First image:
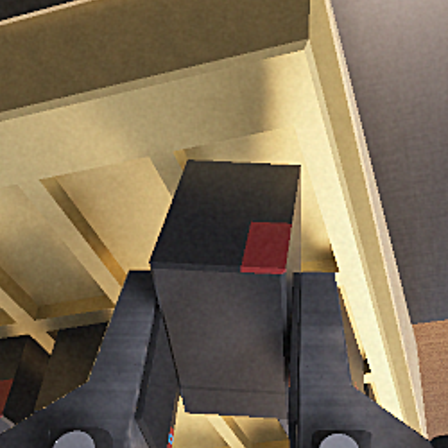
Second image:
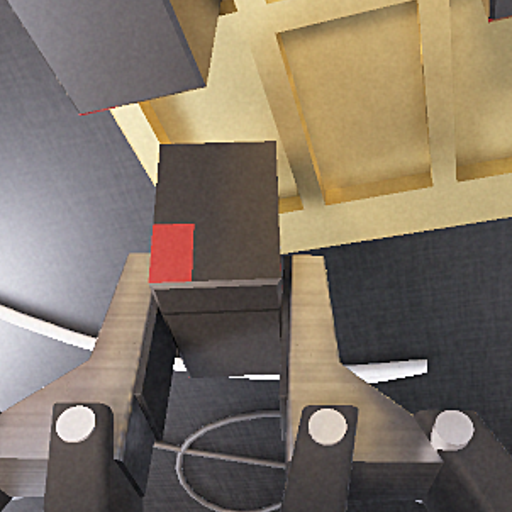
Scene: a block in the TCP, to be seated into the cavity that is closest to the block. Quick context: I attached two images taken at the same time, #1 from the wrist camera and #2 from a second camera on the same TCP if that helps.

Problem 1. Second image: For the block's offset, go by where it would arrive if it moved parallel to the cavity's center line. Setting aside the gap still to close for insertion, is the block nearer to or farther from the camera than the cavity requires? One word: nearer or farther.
farther
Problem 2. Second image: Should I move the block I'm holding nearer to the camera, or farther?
I should move it nearer.
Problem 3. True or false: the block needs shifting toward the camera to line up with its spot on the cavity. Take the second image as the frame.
True
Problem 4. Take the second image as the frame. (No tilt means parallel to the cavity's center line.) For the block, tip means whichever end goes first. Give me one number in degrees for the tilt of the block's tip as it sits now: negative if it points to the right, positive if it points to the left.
+5°
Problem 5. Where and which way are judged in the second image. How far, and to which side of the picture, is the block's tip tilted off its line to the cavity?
5° to the left
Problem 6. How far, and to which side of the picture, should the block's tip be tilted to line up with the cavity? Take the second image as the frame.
5° to the right
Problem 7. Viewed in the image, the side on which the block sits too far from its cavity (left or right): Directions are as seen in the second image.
Right
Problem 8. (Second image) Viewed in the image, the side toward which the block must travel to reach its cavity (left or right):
Left
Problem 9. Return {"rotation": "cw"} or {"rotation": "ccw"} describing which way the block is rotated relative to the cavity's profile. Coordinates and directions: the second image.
{"rotation": "cw"}
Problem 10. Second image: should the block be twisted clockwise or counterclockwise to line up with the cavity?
counterclockwise
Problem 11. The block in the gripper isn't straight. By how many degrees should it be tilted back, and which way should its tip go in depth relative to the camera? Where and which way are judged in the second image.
7°, tip away from the camera
